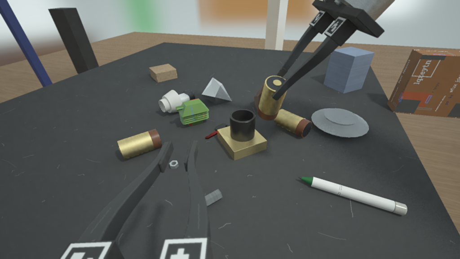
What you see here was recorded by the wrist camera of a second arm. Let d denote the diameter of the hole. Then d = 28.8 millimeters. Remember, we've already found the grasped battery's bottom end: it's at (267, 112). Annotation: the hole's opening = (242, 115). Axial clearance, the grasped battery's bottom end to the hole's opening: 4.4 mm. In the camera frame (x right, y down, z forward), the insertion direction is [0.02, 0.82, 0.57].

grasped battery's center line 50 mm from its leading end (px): (276, 83)
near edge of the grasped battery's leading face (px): (266, 120)
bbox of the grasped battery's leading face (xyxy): [257, 105, 277, 120]
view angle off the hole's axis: 59°
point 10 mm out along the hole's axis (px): (242, 108)
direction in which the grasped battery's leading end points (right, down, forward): [-0.07, 0.58, 0.81]
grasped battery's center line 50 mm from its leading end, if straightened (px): (270, 75)
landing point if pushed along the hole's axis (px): (266, 115)
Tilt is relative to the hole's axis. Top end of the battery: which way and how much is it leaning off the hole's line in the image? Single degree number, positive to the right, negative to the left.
7°
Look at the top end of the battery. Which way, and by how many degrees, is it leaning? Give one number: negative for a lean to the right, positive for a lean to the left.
-7°
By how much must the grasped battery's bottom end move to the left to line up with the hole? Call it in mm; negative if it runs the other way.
31.5
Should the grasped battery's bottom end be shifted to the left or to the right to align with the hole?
left
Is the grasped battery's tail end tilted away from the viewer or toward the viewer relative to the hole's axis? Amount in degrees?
toward, 19°
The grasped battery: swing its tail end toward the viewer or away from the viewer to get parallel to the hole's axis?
away
